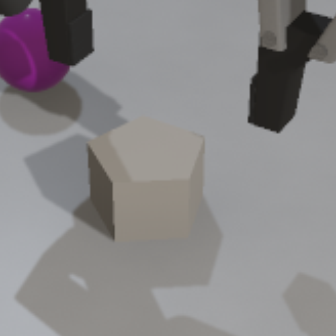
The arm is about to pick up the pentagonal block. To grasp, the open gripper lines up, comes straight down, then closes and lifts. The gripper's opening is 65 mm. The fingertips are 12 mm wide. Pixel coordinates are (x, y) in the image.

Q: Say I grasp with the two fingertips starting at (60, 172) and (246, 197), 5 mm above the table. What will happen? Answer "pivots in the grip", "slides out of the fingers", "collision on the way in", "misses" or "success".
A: success
